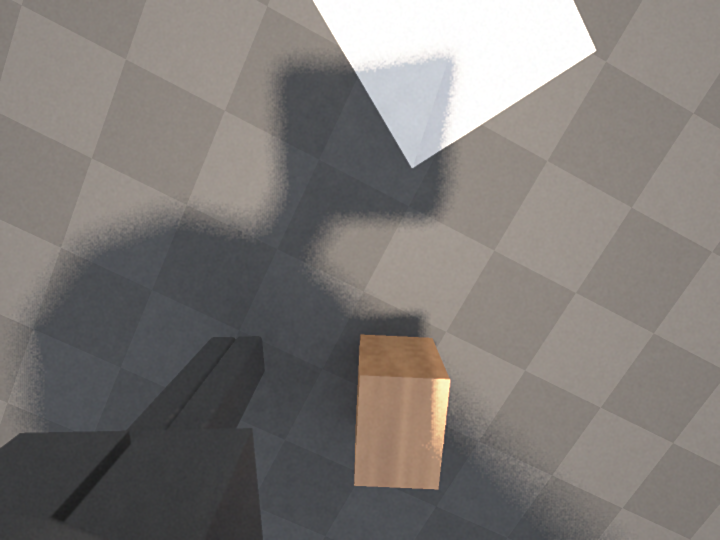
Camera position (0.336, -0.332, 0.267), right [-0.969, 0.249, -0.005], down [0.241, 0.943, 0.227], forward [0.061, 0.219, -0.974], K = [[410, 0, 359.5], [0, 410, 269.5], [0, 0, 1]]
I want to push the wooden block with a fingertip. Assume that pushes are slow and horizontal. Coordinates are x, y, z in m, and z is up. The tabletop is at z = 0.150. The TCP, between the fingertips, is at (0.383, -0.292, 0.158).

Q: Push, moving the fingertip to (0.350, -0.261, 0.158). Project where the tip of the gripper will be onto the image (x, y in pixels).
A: (374, 420)

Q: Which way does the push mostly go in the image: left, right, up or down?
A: right

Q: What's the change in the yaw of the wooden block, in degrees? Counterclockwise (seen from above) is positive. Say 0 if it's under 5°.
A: 20
